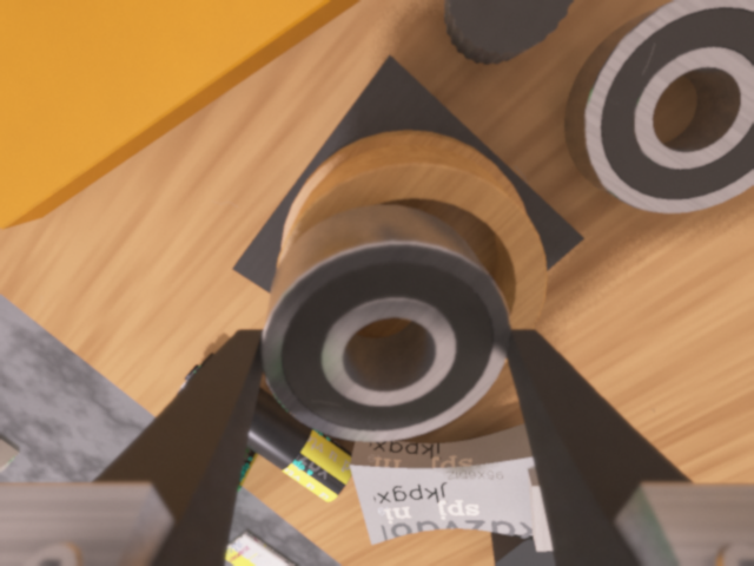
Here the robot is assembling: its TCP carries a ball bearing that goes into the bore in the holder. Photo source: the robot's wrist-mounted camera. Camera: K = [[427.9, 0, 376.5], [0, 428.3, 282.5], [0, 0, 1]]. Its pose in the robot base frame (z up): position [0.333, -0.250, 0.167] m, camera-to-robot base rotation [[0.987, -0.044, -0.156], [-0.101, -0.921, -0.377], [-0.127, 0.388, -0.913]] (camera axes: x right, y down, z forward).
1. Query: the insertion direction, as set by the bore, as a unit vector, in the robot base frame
[-0.11, 0.11, -0.99]

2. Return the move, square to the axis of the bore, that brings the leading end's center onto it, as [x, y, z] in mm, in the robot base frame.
[6.8, -1.0, -0.9]

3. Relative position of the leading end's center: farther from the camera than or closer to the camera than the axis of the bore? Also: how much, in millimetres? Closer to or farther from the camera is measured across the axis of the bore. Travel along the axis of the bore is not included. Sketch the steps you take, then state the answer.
Leading end at (378, 305), bore at (410, 299)
Gap along the axis ≈ 3.0 mm
Pushed straight in, it lands at (378, 298)
Its miss has a component of 2.9 px closer to the camera
Scale that way ≈ 3.93 px/mm
Offset = 2.9 / 3.93 = 0.7 mm
=> Closer, 0.7 mm

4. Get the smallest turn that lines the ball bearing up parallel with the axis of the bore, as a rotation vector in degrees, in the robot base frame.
[-2, -7, -1]

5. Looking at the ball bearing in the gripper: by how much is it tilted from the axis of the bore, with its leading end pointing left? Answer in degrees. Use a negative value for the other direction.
7

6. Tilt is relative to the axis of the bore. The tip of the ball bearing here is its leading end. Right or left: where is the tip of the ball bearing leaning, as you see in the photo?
left

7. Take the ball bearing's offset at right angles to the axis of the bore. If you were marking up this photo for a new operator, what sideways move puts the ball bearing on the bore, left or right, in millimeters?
Right, 6.9 mm

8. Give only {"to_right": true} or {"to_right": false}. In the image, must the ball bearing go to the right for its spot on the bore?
{"to_right": true}

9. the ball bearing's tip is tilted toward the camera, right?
yes

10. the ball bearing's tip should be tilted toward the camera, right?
no

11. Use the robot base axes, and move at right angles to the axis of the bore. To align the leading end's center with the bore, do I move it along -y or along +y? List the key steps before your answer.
Move right ≈ 6.9 mm, along [0.99, -0.03, -0.12]
Move farther from the camera ≈ 0.7 mm, along [-0.04, -0.99, -0.11]
y: 6.9 × -0.03 + 0.7 × -0.99 = -0.9 mm
=> -y

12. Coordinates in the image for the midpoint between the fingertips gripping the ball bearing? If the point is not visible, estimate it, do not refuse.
(386, 338)

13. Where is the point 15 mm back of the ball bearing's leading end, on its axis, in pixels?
(388, 350)

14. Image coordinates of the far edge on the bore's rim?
(413, 379)

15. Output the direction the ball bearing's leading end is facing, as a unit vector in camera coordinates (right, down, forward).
[-0.12, -0.50, 0.86]

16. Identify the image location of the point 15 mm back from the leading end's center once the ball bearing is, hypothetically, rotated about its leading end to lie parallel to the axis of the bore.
(378, 349)

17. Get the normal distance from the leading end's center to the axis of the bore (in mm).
7.0 mm
